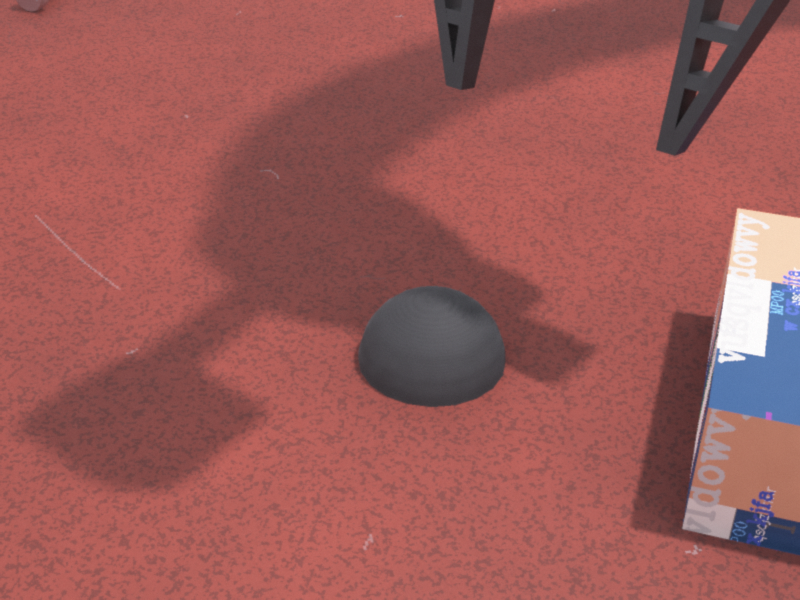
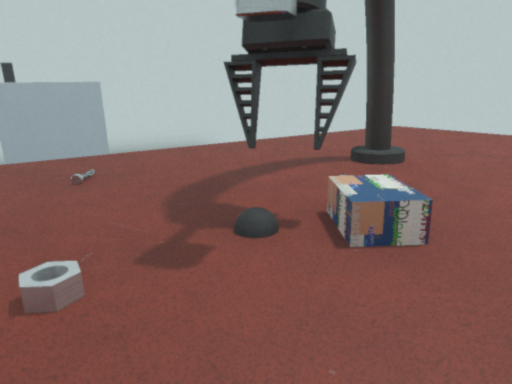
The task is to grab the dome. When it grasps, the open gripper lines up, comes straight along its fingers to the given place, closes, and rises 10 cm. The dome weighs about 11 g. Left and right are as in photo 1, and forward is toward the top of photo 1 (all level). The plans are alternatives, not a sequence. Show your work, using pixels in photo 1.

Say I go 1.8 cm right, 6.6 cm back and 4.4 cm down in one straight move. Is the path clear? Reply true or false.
Path of the gripper's tip: [560, 117] to [657, 428]
Height above the table: 7.0 cm to 2.6 cm
After 6.1 cm, a finger hits the box at [749, 382].
Answer: false

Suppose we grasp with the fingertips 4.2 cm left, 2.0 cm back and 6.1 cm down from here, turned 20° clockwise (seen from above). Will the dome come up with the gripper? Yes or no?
Open fingertips: [336, 308] and [452, 414]
Their height above the table: 0.9 cm
Way in: clear.
The fingers overlap it by 1.0 cm from their tips.
They meet a corner or a slope.
That's too steep for friction to hold.
Answer: No
